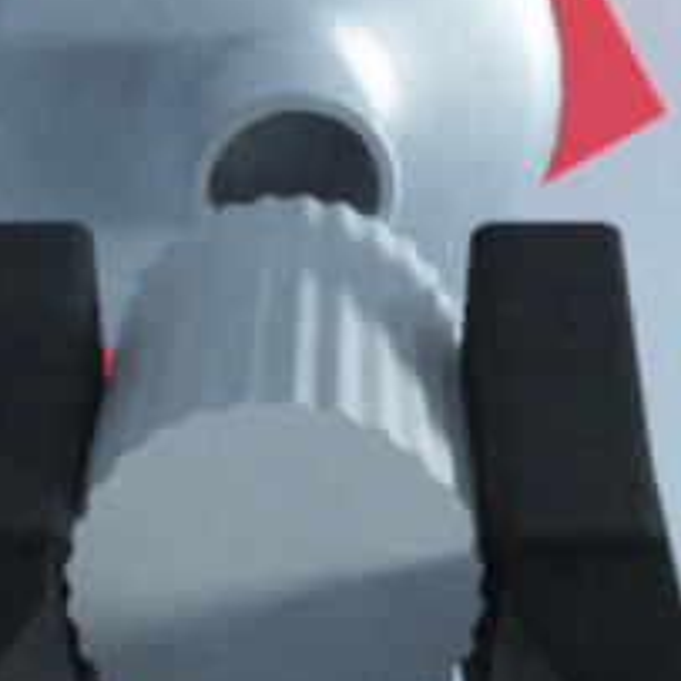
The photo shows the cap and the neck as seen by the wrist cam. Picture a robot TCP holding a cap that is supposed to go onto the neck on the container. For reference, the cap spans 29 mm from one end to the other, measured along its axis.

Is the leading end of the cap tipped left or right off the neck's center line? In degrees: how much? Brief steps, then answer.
Leading end at x=289, y=354
20 mm back along its center line: x=279, y=509
If it were straight, that would be at x=336, y=511
The difference has a component of 53.6 px left
At about 18.16 px/mm, that's 53.6 / 18.16 = 3.0 mm
Its rear end leans asin(3.0 / 20) = 9° that way, so its leading end points right
Answer: 9° right
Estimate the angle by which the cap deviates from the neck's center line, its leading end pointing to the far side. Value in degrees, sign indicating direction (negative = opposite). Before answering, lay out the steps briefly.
Leading end at x=289, y=354
20 mm back along its center line: x=279, y=509
If it were straight, that would be at x=336, y=511
The difference has a component of 18.4 px to the near side
At about 15.87 px/mm, that's 18.4 / 15.87 = 1.2 mm
Its rear end leans asin(1.2 / 20) = 3° that way, so its leading end points to the far side
Answer: 3
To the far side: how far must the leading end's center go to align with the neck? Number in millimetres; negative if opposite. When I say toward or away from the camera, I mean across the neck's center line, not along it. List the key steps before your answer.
Leading end at x=289, y=354, neck at x=294, y=193
Gap along the axis ≈ 21.8 mm
Pushed straight on, it lands at x=250, y=224
Its miss has a component of 16.0 px to the far side
Scale that way ≈ 12.76 px/mm
Offset = 16.0 / 12.76 = 1.3 mm
Answer: -1.3
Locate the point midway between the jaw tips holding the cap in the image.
x=281, y=358
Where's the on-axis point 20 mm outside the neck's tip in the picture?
x=335, y=307
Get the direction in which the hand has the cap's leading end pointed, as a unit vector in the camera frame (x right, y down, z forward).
[0.03, -0.32, 0.95]
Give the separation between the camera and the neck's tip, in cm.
16.5 cm
